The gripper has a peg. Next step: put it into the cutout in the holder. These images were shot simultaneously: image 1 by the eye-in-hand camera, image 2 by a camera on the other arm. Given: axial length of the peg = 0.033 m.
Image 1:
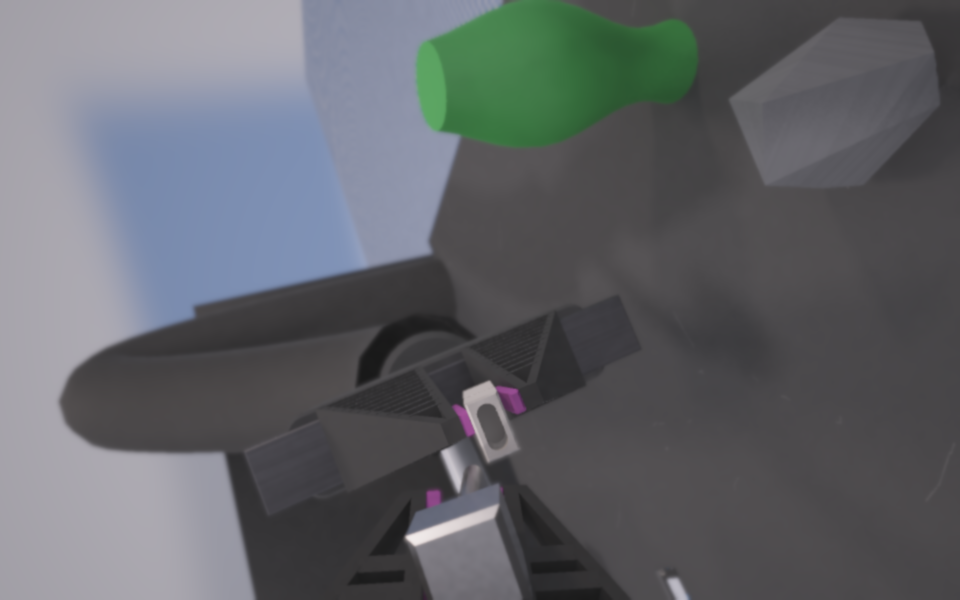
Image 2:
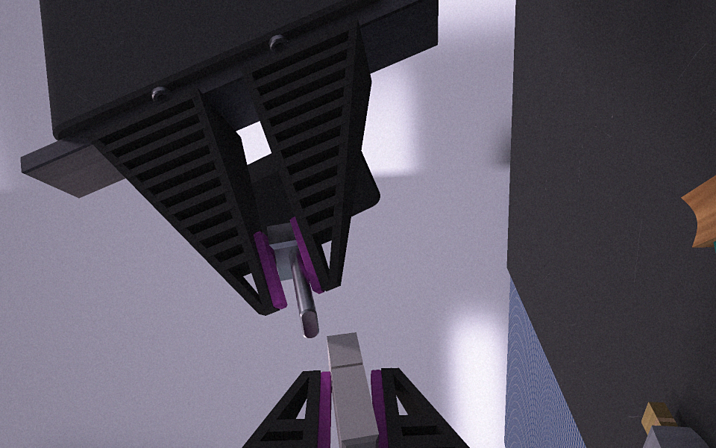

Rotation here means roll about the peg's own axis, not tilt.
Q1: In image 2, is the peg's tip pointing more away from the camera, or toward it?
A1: toward
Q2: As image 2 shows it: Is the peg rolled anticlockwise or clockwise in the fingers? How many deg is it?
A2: clockwise, 17.3°
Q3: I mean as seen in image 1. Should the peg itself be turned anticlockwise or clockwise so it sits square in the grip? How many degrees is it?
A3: clockwise, 17.3°
